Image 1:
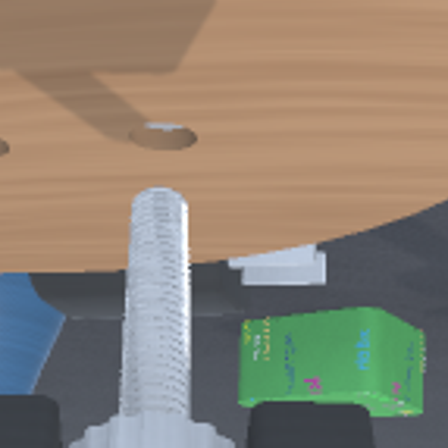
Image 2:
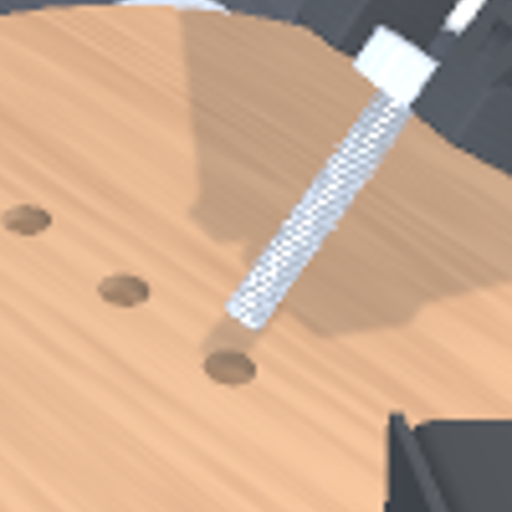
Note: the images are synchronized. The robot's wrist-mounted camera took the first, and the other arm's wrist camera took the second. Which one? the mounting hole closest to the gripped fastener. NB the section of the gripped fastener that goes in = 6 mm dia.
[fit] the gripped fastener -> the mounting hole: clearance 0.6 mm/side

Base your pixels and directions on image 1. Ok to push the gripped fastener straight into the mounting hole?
No. Swing the gripped fastener's rear end 34 deg further from the camera, pivoting on its tip. Move the gripped fastener 0.8 mm further from the camera. Then push it straight in.
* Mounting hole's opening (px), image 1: [162, 137]
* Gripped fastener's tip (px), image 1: [159, 208]
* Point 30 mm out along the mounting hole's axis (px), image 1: [148, 413]
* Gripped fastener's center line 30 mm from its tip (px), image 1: [154, 420]
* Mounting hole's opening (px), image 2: [230, 367]
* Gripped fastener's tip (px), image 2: [243, 317]
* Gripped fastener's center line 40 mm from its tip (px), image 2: [419, 68]
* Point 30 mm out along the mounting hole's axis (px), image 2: [259, 184]
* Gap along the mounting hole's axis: 8.5 mm
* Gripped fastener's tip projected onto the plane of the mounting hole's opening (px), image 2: [235, 366]
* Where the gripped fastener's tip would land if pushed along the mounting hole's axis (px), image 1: [163, 134]
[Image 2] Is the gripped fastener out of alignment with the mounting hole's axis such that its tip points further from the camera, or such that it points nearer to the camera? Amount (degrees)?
Nearer, 23 deg
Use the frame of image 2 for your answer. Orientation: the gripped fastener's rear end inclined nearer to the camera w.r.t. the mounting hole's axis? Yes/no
No
